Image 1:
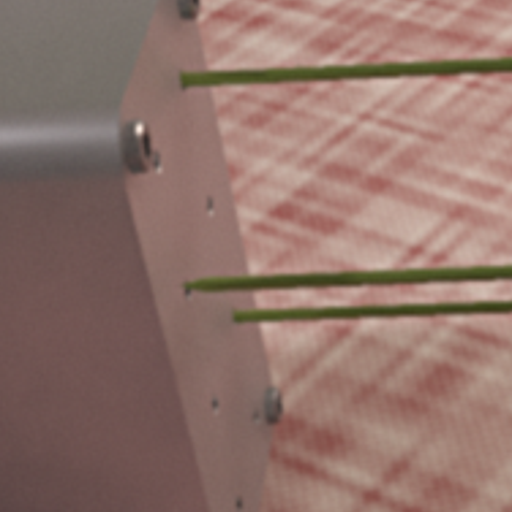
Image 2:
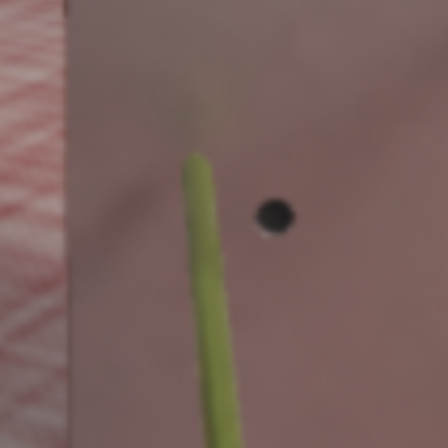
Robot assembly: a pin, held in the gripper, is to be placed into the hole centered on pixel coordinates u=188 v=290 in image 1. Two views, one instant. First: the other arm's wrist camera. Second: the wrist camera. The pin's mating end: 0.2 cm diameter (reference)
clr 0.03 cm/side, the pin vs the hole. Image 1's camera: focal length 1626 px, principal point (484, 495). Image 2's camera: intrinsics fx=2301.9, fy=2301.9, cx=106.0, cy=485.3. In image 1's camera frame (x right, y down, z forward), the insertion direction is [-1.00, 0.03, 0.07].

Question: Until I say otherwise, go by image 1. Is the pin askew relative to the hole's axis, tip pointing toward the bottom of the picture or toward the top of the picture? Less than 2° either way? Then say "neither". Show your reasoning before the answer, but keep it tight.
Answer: Tip at (181, 285)
30 mm back along its center line: (418, 276)
If it were straight, that would be at (418, 277)
The difference has a component of 0.8 px toward the top of the picture
At about 8.03 px/mm, that's 0.8 / 8.03 = 0.1 mm
Its rear end leans asin(0.1 / 30) = 0° that way
Answer: neither
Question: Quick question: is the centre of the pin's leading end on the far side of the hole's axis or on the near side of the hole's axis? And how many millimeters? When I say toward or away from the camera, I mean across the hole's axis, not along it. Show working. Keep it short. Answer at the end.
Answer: Image 1: tip at (181, 285), hole at (188, 290)
Image 2: tip at (194, 154), hole at (274, 217)
Let g be the gap along the axis, d the offset away from image 1's camera, and s the offset downward in image 1
s ≈ -0.6 mm
In image 1 it looks -0.8 mm out along the axis: 0.97 g + 0.24 d = -0.8
In image 2 it looks -4.7 mm across the axis (right is positive): 0.7 d - 0.72 s = -4.7
Solving: g = 1.0 mm, d = -7.3 mm
Answer: near side, 7.3 mm
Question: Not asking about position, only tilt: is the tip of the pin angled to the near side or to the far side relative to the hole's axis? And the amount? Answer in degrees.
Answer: near side, 1°
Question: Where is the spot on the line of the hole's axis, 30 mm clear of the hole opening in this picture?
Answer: (416, 281)
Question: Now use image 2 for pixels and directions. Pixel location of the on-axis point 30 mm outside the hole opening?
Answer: (301, 410)
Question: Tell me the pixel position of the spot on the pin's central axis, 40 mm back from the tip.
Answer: (220, 422)
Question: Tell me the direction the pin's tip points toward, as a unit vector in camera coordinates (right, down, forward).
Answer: [0.00, -0.47, 0.88]
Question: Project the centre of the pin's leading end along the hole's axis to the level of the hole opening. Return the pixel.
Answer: (194, 149)
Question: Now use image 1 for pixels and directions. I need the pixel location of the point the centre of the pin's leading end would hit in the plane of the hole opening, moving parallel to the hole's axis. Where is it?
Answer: (173, 286)
